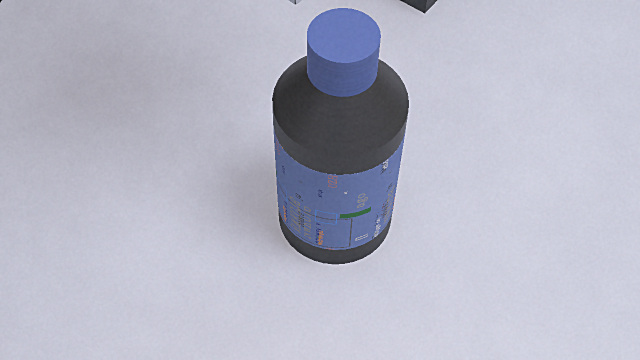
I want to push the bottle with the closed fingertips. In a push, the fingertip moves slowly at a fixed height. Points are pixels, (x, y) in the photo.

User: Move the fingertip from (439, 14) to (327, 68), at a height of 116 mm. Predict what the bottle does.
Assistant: It starts to tip over.
